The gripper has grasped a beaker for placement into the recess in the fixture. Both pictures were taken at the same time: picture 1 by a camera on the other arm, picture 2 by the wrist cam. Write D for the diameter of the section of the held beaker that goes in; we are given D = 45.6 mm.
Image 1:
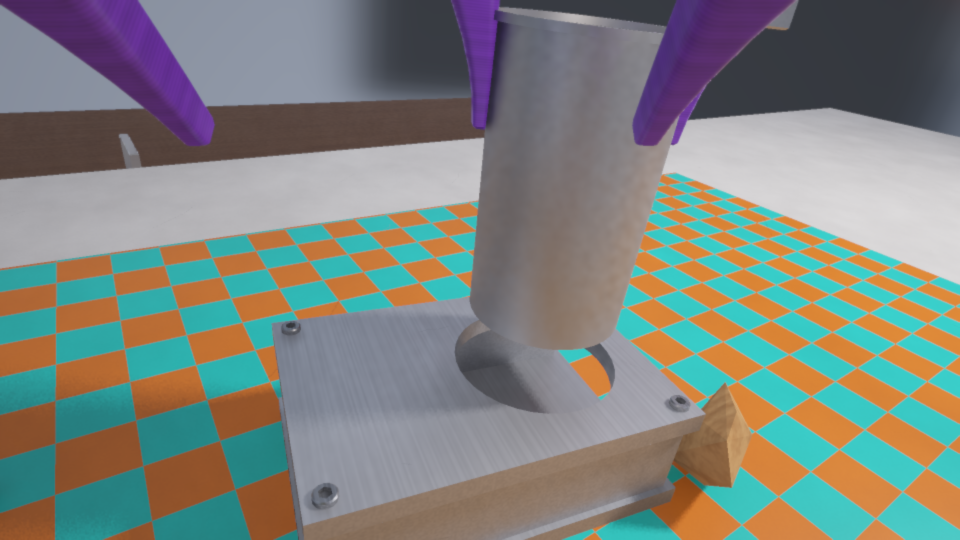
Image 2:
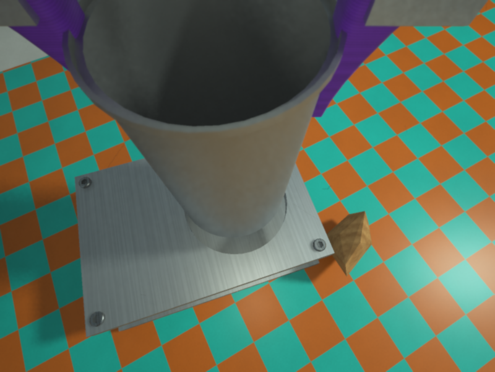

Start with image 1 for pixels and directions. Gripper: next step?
It's lined up and straight, so guide it straight in.
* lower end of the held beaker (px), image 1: x=542, y=305
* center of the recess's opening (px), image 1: x=534, y=356
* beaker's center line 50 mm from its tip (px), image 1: x=573, y=145
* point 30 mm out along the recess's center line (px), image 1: x=549, y=276
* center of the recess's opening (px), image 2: x=235, y=202
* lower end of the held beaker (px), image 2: x=232, y=186
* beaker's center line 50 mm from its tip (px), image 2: x=221, y=116
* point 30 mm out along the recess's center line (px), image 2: x=232, y=176
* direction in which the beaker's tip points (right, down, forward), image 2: [0.00, 0.41, 0.91]
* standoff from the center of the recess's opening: 20 mm
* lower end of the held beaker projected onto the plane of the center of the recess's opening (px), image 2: x=234, y=201
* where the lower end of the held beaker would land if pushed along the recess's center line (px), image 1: x=533, y=356
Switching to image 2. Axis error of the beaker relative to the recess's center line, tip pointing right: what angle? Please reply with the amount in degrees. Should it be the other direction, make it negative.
0
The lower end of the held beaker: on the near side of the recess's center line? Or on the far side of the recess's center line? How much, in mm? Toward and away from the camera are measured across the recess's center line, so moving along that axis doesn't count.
0 mm
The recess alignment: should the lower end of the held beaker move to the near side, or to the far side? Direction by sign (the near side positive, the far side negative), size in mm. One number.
0
